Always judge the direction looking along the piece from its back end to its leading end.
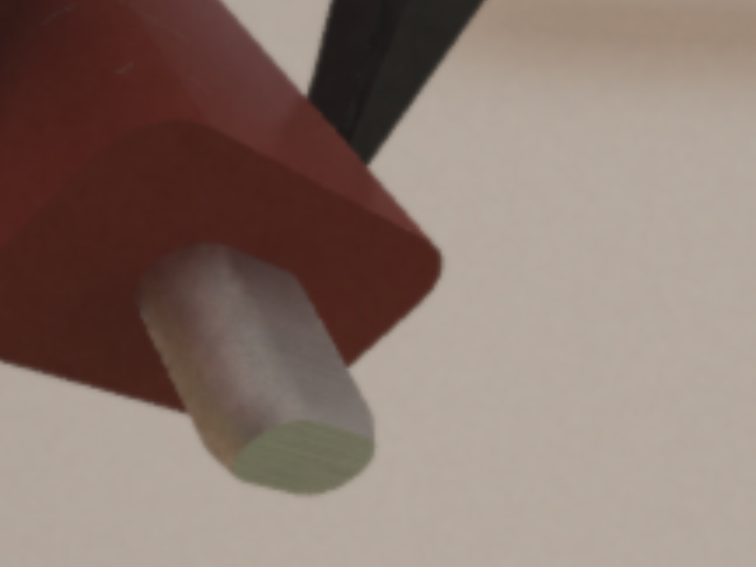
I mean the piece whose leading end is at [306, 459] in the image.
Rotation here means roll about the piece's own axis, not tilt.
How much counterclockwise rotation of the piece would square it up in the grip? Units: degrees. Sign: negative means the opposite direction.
-14.1
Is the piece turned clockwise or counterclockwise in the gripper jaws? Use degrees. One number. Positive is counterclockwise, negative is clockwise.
14.1
